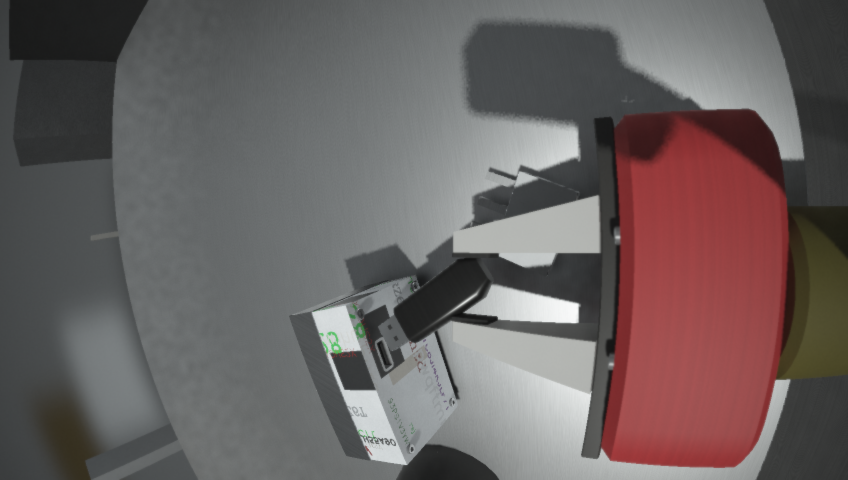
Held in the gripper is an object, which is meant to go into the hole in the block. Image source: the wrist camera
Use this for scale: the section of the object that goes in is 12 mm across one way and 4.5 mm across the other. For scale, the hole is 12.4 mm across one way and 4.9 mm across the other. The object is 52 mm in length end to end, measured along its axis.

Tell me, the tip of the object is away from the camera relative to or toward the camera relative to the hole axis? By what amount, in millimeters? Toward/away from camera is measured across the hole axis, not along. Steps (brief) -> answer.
Tip at (387, 338), hole at (384, 354)
Gap along the axis ≈ 4.7 mm
Pushed straight in, it lands at (378, 339)
Its miss has a component of 3.8 px toward the camera
Scale that way ≈ 1.54 px/mm
Offset = 3.8 / 1.54 = 2.5 mm
Answer: toward, 2.5 mm

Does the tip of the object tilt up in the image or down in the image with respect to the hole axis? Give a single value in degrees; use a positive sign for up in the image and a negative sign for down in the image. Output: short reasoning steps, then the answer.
Tip at (387, 338)
50 mm back along its center line: (480, 272)
If it were straight, that would be at (497, 321)
The difference has a component of 51.7 px up in the image
At about 2.83 px/mm, that's 51.7 / 2.83 = 18.3 mm
Its back end leans asin(18.3 / 50) = 21° that way, so its tip points down in the image
Answer: -21

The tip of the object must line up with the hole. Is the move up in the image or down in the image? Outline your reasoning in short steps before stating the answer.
Tip at (387, 338), hole at (384, 354)
Gap along the axis ≈ 4.7 mm
Pushed straight in, it lands at (378, 339)
Its miss has a component of 15.6 px up in the image
Scale that way ≈ 2.3 px/mm
Offset = 15.6 / 2.3 = 6.8 mm
Answer: down

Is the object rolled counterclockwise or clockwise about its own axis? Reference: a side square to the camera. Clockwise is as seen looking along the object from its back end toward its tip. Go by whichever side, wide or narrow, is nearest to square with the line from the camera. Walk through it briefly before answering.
Across its tip, its midline runs from (380, 325) to (393, 350)
Square to the camera, that would run from (378, 326) to (395, 349)
So it's rolled about 11° clockwise
Answer: clockwise
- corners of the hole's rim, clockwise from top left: (376, 343), (383, 339), (392, 364), (385, 369)
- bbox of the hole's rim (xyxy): [376, 339, 392, 369]
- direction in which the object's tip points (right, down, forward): [-0.71, 0.59, 0.38]
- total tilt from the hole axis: 21 degrees
